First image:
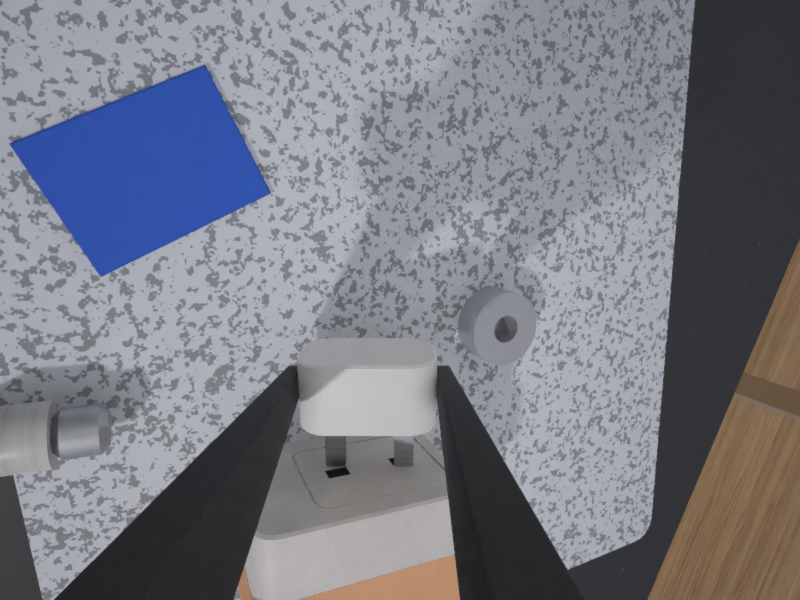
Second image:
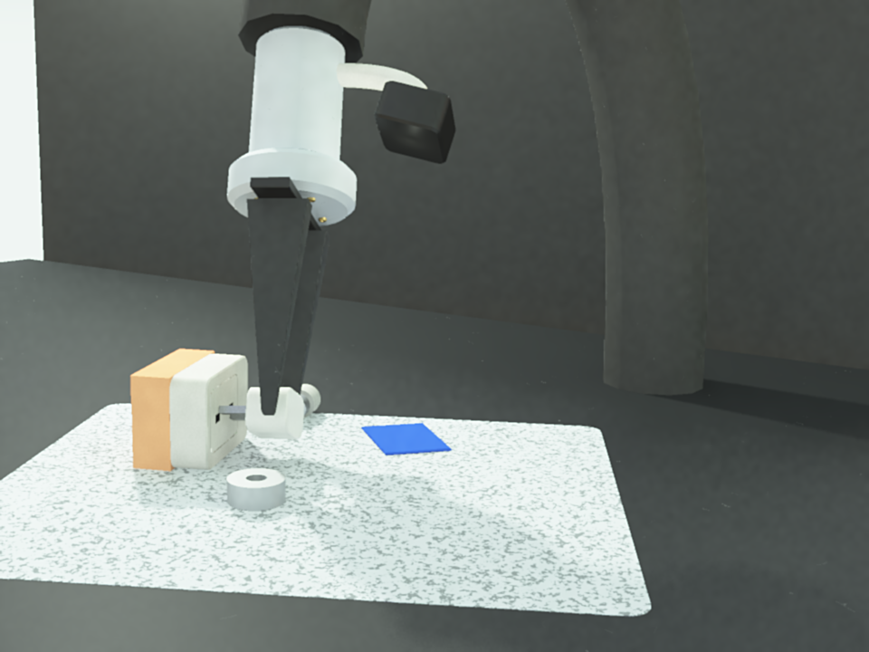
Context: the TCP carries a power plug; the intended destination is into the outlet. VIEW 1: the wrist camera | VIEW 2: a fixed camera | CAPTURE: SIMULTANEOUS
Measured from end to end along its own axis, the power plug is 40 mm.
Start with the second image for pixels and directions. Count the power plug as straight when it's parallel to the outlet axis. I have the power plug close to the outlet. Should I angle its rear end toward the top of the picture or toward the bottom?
Bottom
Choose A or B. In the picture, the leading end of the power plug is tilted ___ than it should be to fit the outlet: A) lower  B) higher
A
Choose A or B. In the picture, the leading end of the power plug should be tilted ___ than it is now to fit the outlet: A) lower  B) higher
B
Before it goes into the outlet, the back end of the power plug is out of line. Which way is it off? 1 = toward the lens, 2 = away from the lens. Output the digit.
2
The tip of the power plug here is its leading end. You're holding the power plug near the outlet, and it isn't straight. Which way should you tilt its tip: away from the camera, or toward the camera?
away
